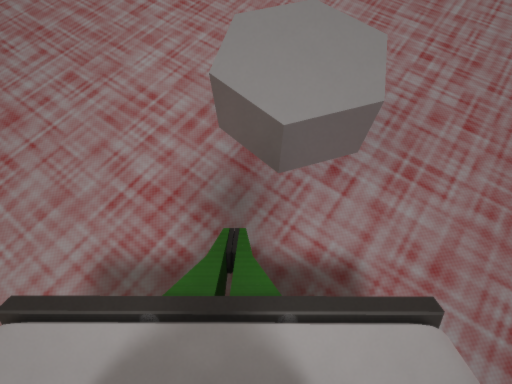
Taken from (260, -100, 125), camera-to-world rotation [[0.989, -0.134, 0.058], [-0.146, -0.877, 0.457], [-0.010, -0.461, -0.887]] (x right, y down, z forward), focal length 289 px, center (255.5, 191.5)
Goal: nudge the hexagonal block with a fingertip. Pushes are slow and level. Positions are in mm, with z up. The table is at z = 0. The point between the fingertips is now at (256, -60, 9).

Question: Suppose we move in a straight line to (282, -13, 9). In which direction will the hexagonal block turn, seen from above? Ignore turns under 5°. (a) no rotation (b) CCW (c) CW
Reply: a

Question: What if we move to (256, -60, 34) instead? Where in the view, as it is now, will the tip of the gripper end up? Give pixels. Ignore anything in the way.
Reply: (229, 213)
